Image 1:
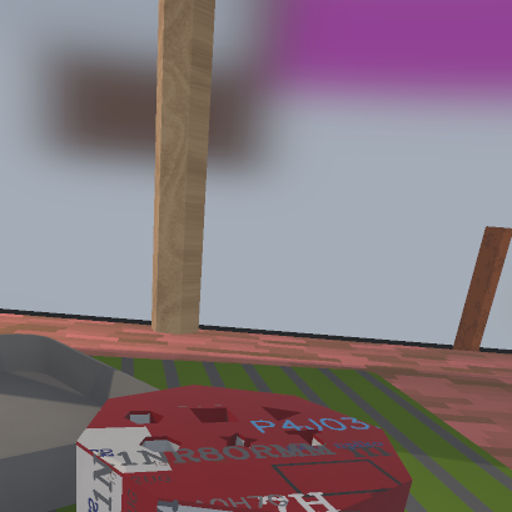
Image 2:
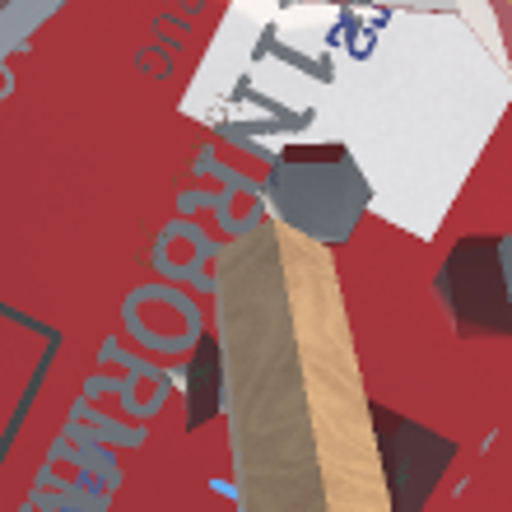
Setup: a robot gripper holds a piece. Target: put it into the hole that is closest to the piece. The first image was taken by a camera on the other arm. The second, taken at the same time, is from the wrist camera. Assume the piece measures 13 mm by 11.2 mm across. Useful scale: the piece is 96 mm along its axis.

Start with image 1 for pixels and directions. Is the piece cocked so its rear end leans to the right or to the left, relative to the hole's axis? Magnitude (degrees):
Left, 2.0°

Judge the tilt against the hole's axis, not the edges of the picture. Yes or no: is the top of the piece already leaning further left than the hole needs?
yes

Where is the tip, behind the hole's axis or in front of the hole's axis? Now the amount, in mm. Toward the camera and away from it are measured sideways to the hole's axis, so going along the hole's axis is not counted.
In front, 5 mm

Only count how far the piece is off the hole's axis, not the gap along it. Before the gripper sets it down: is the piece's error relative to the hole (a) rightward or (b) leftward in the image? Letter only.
a

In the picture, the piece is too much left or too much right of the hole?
Too much right

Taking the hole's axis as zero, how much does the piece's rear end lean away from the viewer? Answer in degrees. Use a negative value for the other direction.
+3.1
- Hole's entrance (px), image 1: (160, 443)
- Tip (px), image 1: (174, 330)
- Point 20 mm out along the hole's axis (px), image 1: (165, 378)
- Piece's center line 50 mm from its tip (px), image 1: (182, 113)
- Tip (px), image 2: (272, 281)
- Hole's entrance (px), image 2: (315, 195)
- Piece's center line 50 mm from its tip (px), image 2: (309, 491)
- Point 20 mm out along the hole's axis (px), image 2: (317, 254)
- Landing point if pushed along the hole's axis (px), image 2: (273, 176)
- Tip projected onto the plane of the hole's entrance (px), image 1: (166, 450)

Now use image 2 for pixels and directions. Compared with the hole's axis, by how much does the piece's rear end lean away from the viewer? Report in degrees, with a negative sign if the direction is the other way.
+0.7
